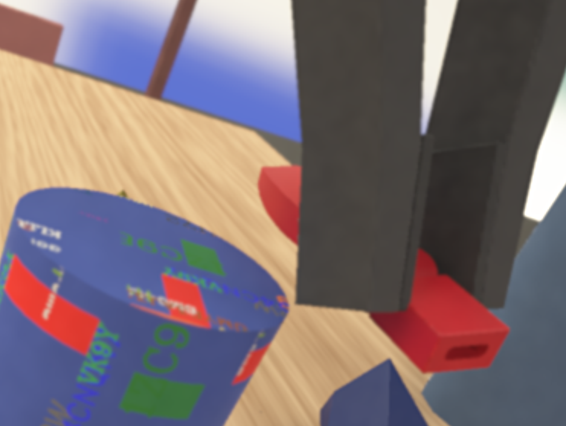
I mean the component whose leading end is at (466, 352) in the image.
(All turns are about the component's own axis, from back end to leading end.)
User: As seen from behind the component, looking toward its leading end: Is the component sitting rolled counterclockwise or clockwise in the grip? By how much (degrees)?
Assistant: 9° clockwise

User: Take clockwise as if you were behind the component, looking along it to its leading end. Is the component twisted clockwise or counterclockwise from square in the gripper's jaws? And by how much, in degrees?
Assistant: 9° clockwise

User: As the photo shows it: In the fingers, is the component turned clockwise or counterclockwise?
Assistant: Counterclockwise

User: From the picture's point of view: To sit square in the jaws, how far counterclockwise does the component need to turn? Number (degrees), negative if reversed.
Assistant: -9
